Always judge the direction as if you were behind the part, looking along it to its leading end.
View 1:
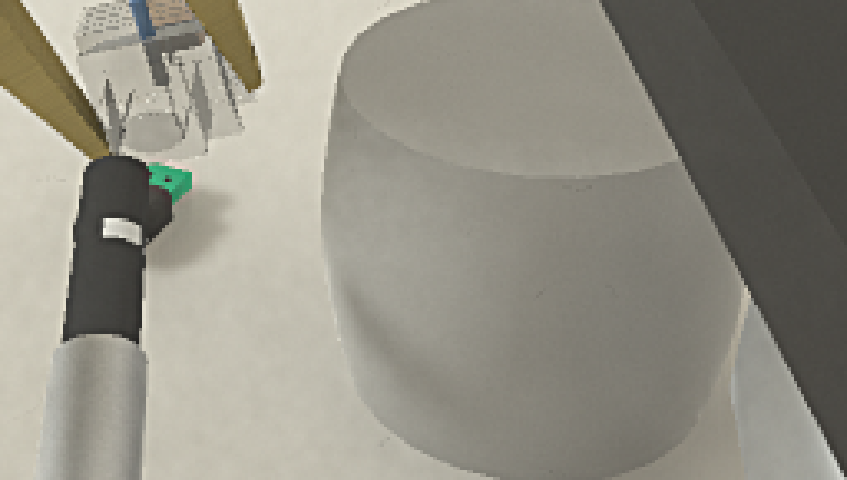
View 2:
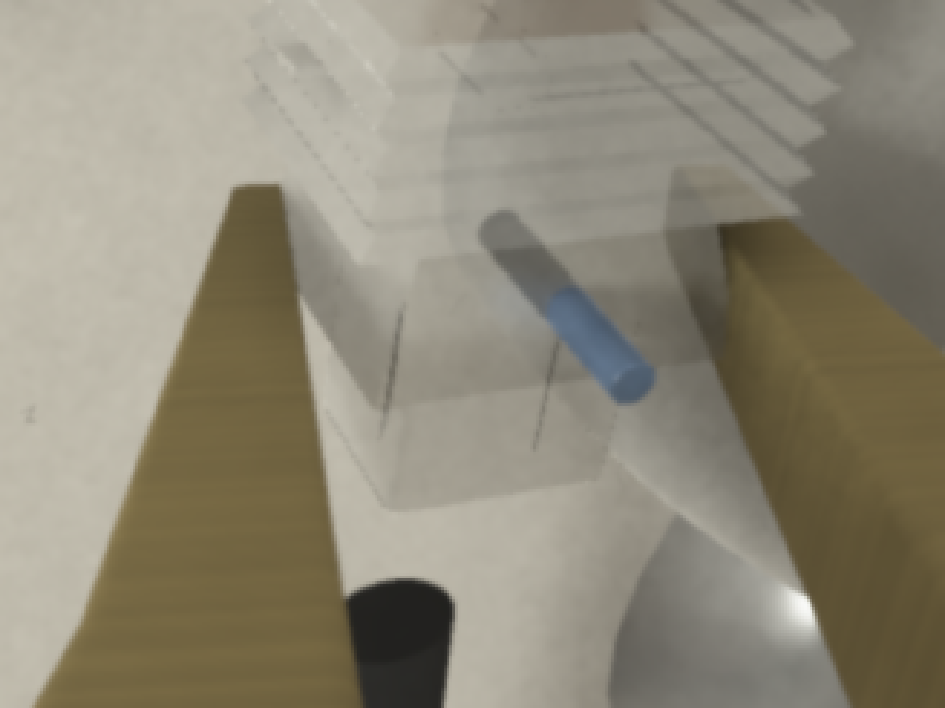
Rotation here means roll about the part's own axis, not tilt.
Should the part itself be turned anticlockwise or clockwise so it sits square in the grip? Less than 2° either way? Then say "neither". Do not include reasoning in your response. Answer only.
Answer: Clockwise

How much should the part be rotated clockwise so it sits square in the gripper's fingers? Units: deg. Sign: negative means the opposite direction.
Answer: 16
